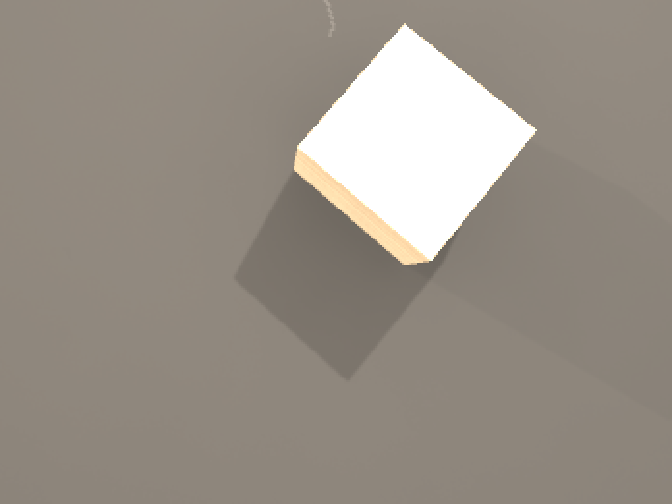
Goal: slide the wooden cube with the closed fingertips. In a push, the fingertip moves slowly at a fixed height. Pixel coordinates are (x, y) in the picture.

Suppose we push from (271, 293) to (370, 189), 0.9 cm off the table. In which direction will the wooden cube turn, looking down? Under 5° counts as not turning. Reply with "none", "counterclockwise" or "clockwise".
none
